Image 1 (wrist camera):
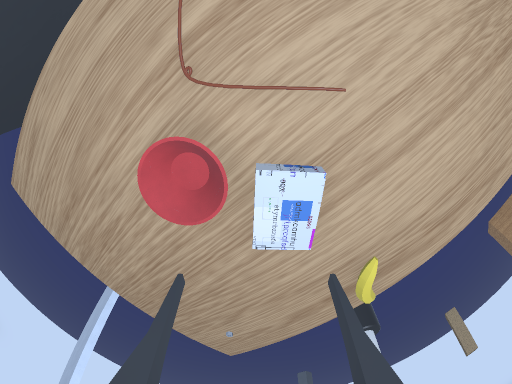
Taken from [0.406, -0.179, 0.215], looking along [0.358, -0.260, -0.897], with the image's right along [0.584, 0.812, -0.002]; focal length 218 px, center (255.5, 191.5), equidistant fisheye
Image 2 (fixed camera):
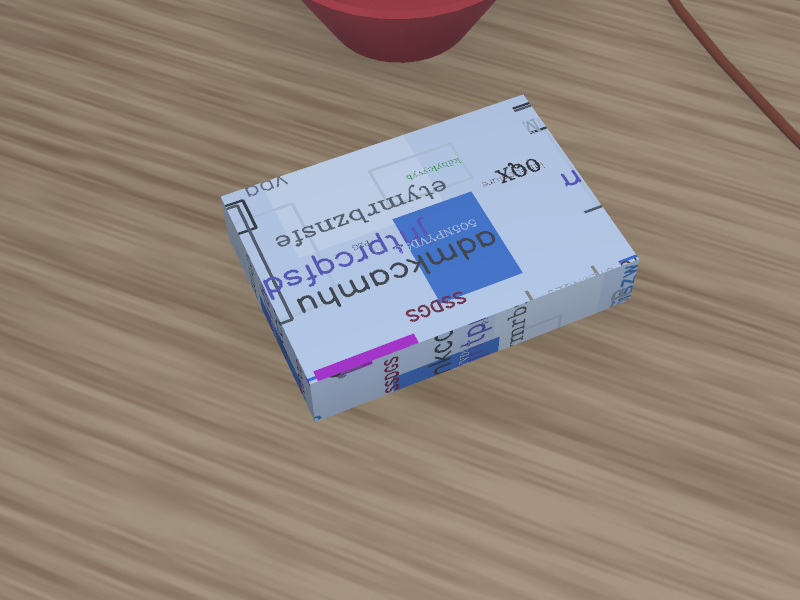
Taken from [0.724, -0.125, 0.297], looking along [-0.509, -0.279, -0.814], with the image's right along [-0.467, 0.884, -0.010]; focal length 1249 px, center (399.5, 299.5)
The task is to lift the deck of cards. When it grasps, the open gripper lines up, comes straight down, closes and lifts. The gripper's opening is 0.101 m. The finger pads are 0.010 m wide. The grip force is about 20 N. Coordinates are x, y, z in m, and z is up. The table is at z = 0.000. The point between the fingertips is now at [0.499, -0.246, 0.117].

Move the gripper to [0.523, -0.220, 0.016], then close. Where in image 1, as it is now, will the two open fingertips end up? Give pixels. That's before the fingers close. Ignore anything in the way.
[242, 209] and [334, 208]

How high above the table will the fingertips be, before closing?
0.016 m

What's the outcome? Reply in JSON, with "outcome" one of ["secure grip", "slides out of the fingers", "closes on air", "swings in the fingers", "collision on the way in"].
{"outcome": "secure grip"}
